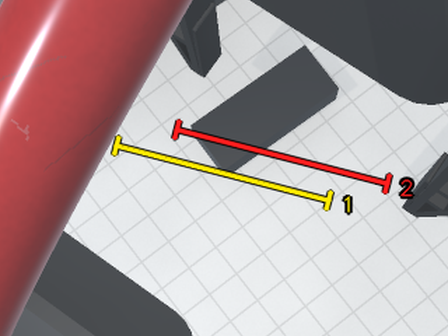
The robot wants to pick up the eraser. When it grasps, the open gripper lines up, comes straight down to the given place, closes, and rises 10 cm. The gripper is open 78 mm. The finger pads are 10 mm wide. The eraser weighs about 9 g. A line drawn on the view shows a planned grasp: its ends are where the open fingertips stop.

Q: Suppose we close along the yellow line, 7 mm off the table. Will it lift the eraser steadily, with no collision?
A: No
